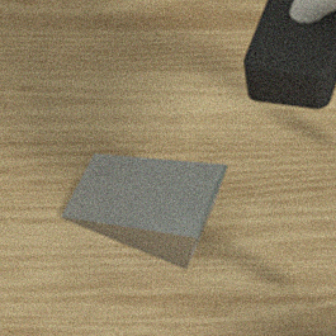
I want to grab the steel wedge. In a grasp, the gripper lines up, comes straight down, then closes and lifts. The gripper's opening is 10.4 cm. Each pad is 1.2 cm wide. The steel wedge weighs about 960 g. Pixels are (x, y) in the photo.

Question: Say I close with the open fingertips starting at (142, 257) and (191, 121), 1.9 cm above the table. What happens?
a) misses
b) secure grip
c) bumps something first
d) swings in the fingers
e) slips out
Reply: b
